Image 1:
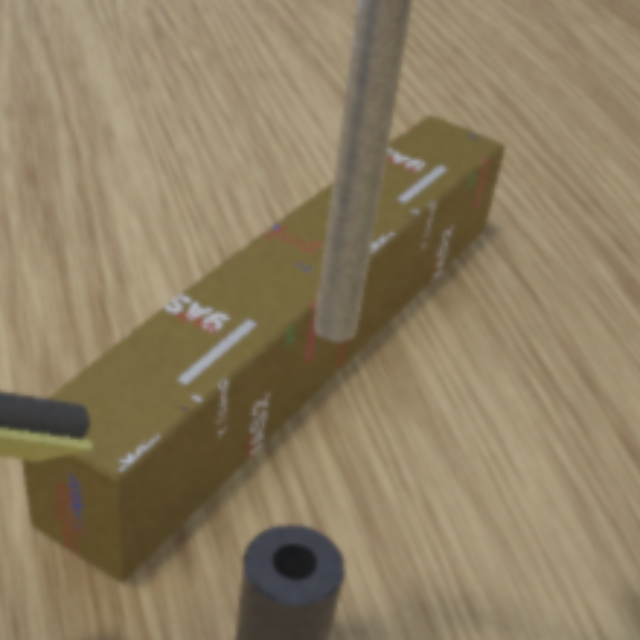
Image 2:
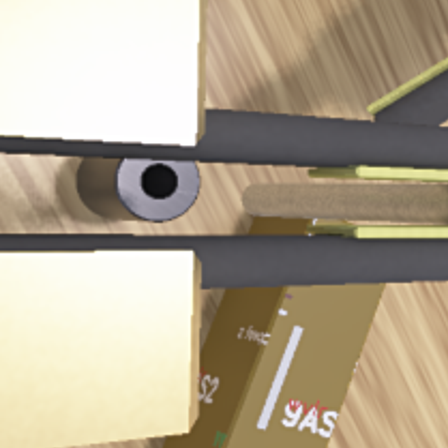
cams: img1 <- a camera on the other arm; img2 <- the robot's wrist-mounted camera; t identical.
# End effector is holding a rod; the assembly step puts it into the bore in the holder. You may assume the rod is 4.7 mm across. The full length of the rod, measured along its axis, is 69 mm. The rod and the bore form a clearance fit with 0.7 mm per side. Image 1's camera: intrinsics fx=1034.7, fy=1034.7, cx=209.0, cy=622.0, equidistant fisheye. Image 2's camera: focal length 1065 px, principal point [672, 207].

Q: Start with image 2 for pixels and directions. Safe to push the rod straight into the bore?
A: Not yet. Move the rod 2.6 mm up in the image. Then push it straight in.
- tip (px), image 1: [335, 327]
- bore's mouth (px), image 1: [294, 561]
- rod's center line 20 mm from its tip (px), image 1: [360, 168]
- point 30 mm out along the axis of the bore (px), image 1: [322, 394]
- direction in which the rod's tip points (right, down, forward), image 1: [-0.04, 0.57, 0.82]
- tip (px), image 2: [257, 199]
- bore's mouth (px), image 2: [159, 181]
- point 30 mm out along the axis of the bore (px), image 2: [234, 181]
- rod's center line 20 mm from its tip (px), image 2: [325, 200]
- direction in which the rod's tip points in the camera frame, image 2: [-0.71, -0.02, 0.71]
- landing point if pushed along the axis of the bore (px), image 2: [159, 196]
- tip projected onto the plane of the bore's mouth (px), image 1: [298, 547]
